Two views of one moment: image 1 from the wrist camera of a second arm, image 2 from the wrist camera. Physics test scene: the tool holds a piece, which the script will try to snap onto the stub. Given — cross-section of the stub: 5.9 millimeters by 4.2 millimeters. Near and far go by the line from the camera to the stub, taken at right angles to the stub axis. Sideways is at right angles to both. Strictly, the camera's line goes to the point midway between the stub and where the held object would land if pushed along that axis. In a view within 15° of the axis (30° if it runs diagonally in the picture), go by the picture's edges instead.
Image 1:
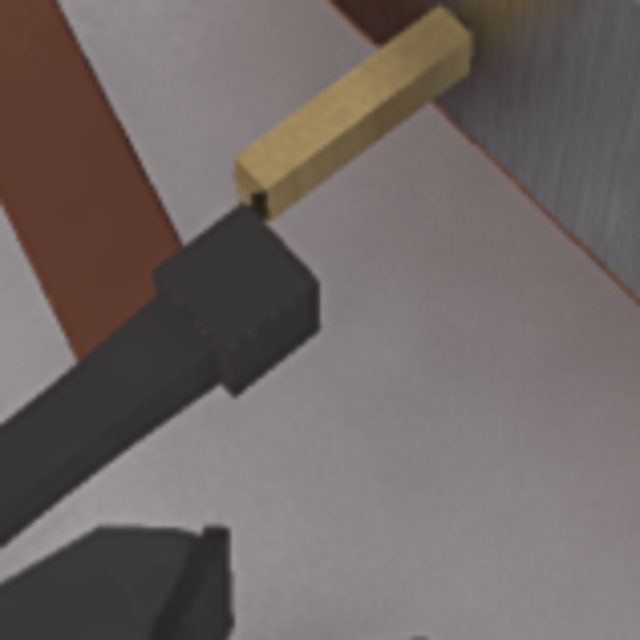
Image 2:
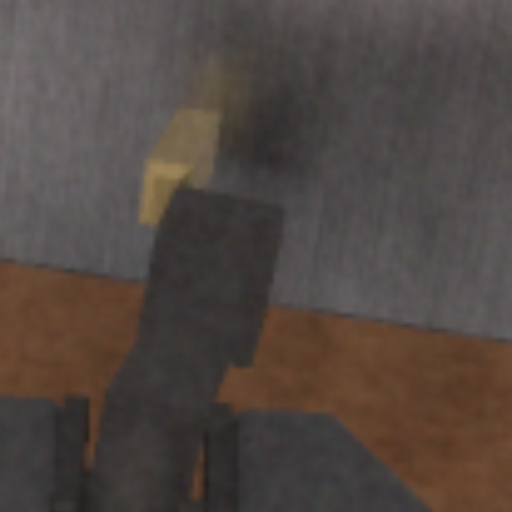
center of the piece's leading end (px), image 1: (284, 266)
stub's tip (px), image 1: (243, 197)
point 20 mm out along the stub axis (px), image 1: (57, 336)
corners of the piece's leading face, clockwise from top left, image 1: (243, 197), (321, 280), (323, 331), (250, 252)
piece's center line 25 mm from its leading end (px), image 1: (56, 443)
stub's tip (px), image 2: (164, 198)
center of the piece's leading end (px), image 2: (218, 257)
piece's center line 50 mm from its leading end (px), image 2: (135, 487)
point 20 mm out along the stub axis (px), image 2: (131, 260)
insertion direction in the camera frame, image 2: [0.25, -0.28, 0.93]
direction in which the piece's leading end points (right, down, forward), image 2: [0.25, -0.30, 0.92]
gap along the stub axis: 0.3 mm
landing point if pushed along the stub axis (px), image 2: (219, 256)
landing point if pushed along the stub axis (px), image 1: (287, 264)
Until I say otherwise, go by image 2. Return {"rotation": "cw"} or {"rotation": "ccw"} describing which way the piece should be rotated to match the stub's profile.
{"rotation": "ccw"}
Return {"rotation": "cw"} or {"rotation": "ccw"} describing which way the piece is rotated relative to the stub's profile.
{"rotation": "cw"}
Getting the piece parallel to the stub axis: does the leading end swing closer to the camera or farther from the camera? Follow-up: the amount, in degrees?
farther, 1°
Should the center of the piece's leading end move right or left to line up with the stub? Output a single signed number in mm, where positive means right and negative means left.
-6.5
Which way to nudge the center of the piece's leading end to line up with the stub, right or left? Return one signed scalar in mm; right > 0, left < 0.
-6.5
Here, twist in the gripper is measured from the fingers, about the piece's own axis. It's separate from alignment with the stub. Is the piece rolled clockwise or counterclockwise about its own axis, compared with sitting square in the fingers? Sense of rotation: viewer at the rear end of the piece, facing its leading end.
clockwise
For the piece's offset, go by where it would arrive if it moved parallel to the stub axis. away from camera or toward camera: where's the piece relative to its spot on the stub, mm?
away from camera, 2.9 mm
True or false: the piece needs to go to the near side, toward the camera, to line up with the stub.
True
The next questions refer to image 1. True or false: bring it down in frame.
False
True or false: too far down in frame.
True
